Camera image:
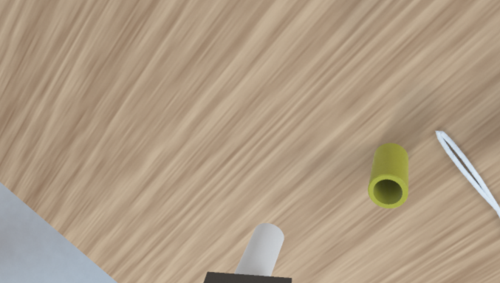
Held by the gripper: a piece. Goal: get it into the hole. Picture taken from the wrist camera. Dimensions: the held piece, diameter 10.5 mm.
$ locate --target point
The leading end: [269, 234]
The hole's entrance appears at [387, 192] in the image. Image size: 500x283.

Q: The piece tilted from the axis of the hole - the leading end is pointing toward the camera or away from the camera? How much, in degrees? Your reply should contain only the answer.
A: 5° toward
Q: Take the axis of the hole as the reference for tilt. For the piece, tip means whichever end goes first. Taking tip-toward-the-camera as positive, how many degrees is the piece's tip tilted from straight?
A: 5 degrees
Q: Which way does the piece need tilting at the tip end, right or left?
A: Right
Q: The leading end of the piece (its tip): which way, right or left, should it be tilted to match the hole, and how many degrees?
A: Right, 3°
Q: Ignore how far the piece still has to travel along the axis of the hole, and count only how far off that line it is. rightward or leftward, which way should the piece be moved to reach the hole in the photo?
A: rightward
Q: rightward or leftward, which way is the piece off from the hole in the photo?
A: leftward
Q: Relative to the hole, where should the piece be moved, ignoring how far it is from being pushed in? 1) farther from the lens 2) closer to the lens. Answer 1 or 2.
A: 2
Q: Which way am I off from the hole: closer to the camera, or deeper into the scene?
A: Deeper into the scene.
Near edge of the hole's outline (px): [392, 180]
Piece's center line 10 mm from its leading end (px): [260, 256]
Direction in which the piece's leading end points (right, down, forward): [0.21, -0.43, 0.88]
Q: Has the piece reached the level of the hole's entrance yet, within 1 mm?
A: No
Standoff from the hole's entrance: 31 mm
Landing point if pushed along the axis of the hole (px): [293, 187]
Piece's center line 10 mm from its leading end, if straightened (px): [259, 254]
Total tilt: 6°
